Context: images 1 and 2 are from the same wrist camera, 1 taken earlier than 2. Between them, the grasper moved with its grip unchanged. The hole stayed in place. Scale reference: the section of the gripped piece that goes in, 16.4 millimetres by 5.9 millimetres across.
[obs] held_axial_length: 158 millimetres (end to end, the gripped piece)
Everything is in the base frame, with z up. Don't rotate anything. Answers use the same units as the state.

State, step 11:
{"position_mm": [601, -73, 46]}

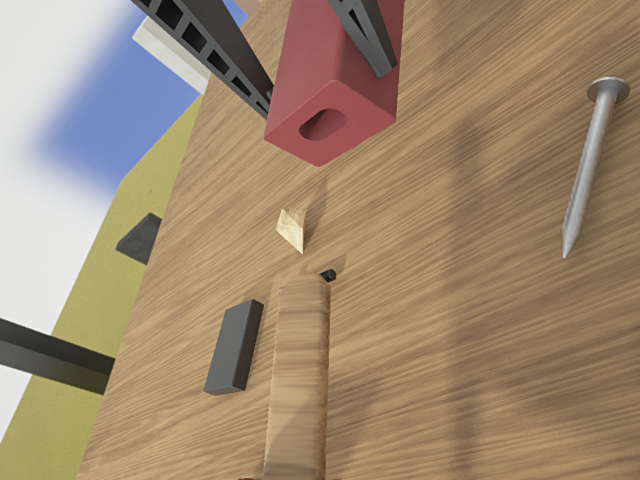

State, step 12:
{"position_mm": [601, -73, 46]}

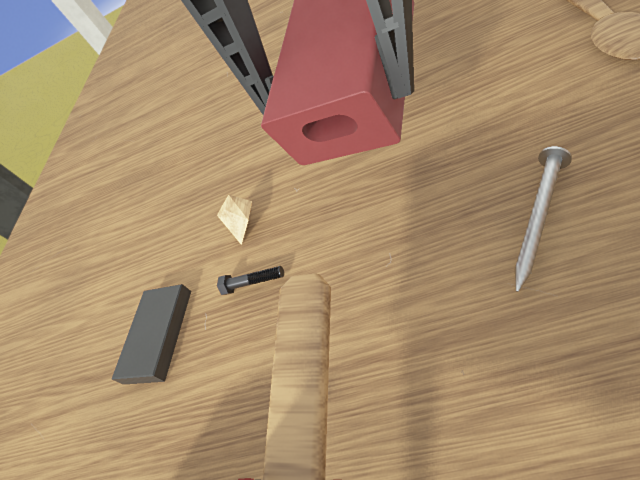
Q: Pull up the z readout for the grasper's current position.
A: 46 mm
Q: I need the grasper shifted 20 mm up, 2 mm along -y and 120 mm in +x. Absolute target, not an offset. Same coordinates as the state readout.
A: [721, -75, 66]
